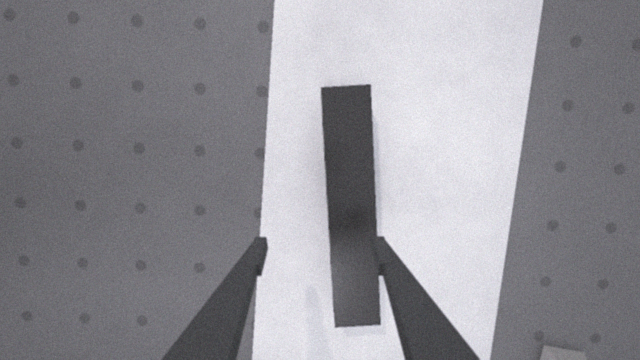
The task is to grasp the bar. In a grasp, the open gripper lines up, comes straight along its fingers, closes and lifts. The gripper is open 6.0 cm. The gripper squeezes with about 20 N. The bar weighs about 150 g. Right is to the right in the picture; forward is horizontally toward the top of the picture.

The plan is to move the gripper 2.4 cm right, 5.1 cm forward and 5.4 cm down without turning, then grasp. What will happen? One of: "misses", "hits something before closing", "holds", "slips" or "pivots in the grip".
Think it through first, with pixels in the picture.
Open fingertips: [311, 156] and [388, 155]
Their height above the table: 0.9 cm
Way in: clear.
The fingers overlap it by 2.1 cm from their tips.
Width at the pads: 3.4 cm
Once gripped, the pads press on it head-on.
Weight: about 150 g
Center of mass: [349, 207]
The pads can hold that.
Answer: holds

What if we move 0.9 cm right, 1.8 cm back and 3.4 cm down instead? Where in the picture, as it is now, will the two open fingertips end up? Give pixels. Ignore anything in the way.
[290, 250] and [372, 250]

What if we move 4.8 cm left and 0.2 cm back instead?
[184, 246] and [288, 245]

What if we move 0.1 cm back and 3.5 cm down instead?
[278, 227] and [361, 227]

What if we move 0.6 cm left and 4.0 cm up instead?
[234, 275] and [378, 274]

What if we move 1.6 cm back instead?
[268, 269] and [371, 268]

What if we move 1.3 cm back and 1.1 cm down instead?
[271, 257] and [367, 256]
